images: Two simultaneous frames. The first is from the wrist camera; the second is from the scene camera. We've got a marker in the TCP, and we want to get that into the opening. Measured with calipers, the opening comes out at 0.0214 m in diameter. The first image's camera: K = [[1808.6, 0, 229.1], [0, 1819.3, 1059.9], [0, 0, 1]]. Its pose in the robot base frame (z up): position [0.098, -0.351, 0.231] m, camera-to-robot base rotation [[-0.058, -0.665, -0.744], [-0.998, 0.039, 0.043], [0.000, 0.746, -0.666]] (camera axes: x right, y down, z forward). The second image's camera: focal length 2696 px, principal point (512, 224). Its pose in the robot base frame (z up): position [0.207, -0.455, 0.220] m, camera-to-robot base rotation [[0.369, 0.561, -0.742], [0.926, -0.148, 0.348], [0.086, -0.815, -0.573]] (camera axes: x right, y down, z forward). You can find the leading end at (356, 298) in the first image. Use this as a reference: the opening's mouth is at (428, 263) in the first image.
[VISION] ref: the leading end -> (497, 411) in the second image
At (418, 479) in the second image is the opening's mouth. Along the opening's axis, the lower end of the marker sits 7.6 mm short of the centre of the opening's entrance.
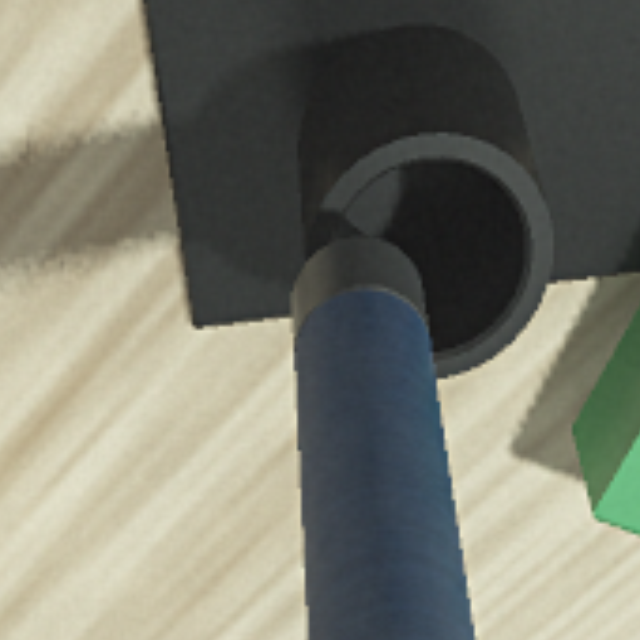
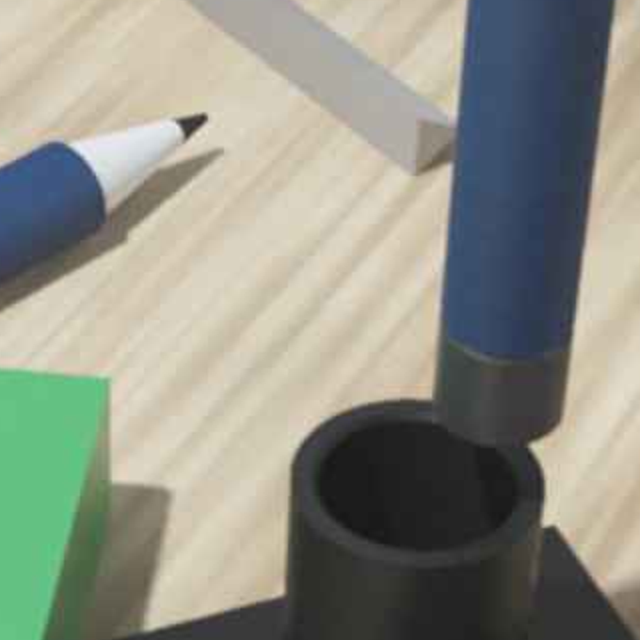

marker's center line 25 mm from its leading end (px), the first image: (368, 417)
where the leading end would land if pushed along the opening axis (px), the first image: (353, 266)
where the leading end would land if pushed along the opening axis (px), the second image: (491, 466)
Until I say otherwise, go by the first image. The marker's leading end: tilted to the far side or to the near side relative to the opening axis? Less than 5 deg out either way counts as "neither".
neither
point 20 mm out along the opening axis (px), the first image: (443, 352)
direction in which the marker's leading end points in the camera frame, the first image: [0.00, -0.75, 0.67]
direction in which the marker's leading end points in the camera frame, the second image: [-0.09, 0.81, 0.57]
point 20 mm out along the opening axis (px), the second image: (431, 330)
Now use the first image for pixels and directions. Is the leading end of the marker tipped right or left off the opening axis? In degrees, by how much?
0 deg
